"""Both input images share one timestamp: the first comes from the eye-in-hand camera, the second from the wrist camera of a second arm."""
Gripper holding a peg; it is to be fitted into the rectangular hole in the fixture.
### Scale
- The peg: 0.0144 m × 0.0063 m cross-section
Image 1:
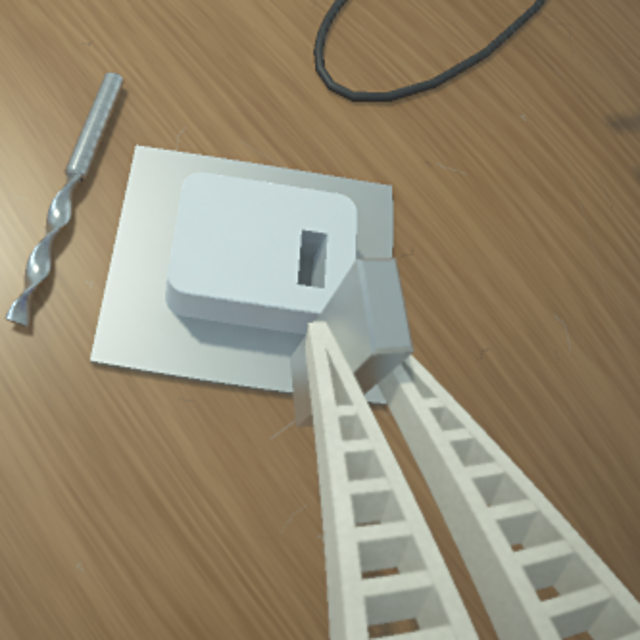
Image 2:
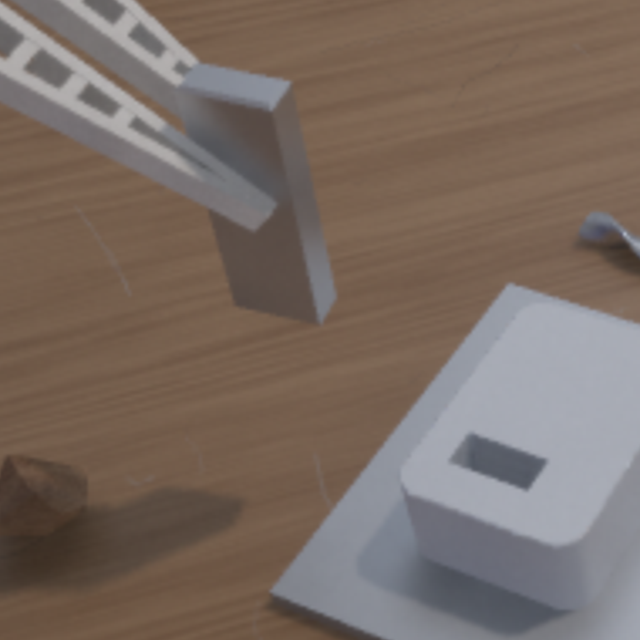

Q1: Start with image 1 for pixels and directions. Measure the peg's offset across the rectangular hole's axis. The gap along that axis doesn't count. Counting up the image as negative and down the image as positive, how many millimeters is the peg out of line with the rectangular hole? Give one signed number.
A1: +36.5 mm
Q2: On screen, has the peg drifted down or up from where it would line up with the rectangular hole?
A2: Down
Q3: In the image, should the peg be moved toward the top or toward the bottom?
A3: Top
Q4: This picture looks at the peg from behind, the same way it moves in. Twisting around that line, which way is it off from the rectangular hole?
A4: Counterclockwise.
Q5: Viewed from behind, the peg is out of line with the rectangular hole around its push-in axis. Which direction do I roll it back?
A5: Clockwise
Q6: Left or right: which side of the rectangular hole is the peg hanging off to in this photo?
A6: left
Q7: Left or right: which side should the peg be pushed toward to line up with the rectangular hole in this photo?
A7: right
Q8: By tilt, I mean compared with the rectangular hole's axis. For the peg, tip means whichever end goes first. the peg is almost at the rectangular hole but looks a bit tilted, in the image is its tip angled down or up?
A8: its tip is angled down.
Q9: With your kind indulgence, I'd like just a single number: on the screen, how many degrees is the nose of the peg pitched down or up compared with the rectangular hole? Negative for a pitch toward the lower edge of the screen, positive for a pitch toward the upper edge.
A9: -5°
